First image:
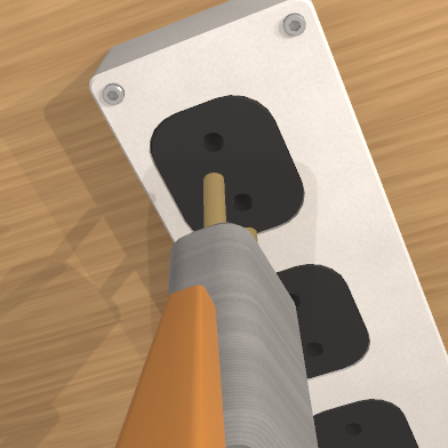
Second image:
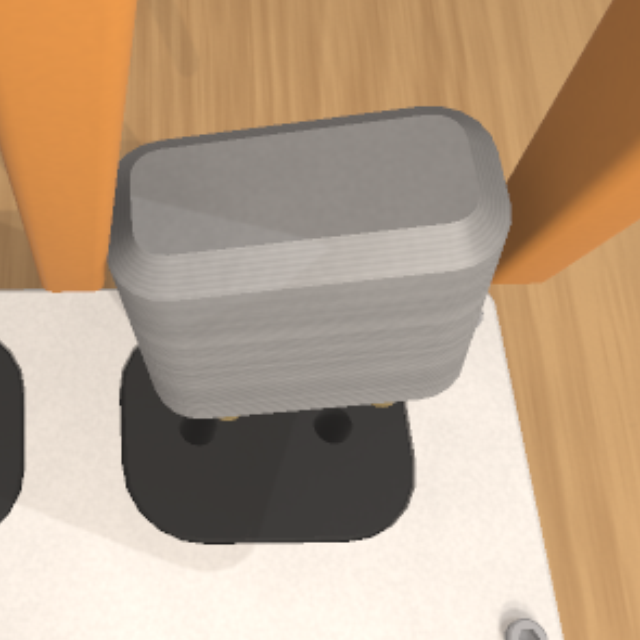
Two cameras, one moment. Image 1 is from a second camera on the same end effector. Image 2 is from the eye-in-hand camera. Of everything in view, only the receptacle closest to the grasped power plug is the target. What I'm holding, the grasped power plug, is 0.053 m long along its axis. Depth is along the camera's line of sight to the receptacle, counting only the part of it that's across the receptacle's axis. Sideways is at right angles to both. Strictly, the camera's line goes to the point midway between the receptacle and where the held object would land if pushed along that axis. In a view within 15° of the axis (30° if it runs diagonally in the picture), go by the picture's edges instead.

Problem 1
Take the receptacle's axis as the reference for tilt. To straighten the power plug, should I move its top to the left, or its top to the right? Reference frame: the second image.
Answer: Top to the right
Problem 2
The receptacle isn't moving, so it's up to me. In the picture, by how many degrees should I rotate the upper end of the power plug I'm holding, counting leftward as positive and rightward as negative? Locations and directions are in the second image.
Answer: -10.3°
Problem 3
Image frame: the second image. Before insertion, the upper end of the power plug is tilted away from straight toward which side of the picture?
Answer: Left
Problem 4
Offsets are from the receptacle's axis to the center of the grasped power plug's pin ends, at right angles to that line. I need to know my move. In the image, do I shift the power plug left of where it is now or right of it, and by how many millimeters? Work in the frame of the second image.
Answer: Left of it, 2.5 mm
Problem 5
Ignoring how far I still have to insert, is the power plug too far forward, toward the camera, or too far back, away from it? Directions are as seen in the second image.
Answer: It's too far forward.
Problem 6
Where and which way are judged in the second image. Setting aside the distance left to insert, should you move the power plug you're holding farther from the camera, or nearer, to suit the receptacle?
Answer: Farther
